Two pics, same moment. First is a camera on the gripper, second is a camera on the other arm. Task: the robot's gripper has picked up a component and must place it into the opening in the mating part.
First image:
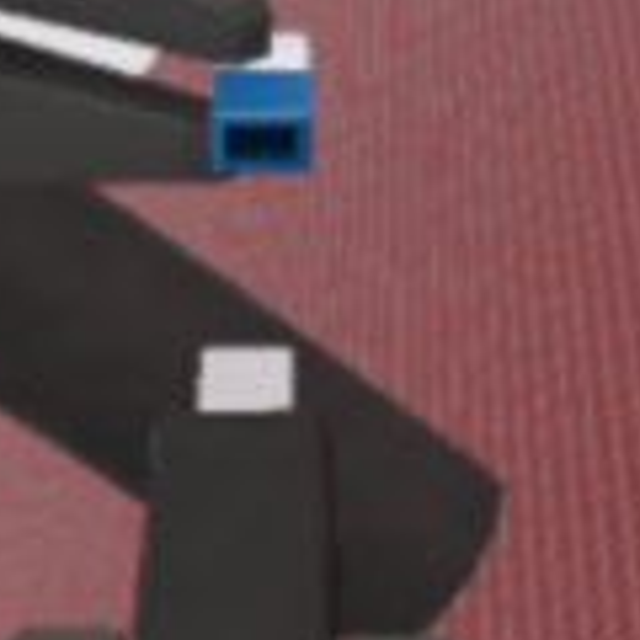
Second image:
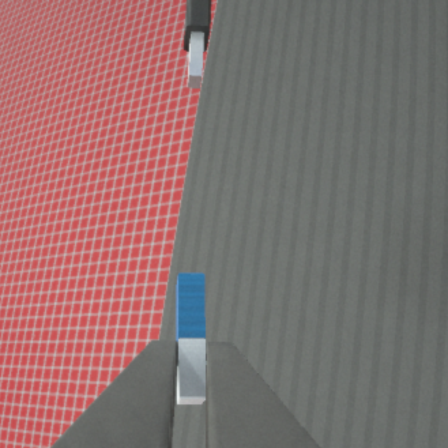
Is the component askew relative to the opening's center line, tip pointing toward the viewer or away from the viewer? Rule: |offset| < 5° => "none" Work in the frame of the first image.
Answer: none
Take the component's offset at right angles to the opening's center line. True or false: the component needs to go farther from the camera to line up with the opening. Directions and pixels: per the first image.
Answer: False
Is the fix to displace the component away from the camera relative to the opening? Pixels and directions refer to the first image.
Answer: No
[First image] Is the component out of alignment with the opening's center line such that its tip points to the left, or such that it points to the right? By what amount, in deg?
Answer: Right, 1°
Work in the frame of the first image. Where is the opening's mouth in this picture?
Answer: (261, 144)
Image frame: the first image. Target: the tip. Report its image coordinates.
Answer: (247, 370)
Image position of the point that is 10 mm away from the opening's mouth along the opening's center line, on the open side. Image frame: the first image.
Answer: (262, 175)
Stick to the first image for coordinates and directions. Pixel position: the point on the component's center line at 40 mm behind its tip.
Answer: (237, 618)
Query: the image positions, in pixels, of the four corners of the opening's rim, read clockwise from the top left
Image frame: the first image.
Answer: (224, 125), (298, 125), (297, 162), (225, 163)
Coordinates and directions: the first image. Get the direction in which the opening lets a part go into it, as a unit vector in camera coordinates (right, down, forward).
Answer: [-0.06, -0.49, 0.87]
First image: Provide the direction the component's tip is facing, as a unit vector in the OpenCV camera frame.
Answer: [-0.04, -0.52, 0.86]
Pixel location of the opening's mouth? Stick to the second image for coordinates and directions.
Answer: (190, 278)
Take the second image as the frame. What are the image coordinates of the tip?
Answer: (194, 81)
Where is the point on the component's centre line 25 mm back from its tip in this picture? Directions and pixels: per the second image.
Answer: (198, 12)
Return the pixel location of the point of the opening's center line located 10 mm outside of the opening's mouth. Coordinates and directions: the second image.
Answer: (189, 240)
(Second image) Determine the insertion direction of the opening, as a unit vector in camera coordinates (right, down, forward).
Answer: [0.02, 0.98, -0.20]
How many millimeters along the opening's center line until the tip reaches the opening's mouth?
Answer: 56 mm
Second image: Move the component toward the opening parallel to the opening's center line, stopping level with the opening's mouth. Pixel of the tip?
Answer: (195, 277)
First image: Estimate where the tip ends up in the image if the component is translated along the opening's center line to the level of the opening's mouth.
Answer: (246, 155)
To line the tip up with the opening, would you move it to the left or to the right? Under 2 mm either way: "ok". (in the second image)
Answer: ok
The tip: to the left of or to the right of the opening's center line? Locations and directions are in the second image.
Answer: Right
